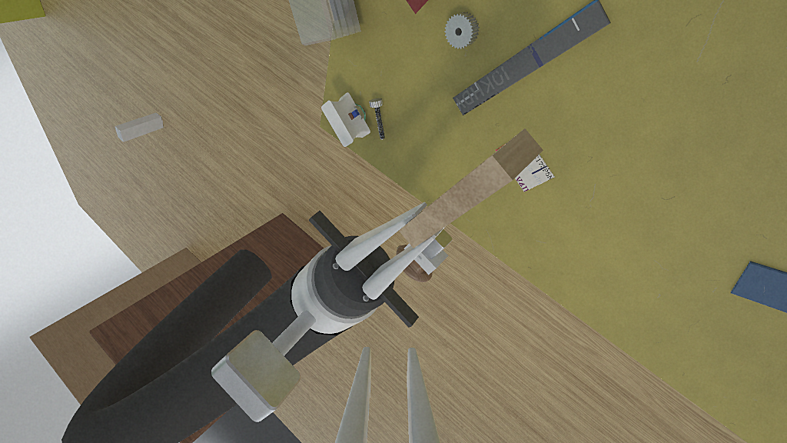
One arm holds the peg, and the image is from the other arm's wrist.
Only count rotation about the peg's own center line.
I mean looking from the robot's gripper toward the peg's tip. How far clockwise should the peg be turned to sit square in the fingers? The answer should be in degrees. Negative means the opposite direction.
4
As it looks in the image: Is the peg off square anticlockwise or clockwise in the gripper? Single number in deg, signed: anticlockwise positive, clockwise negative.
-4
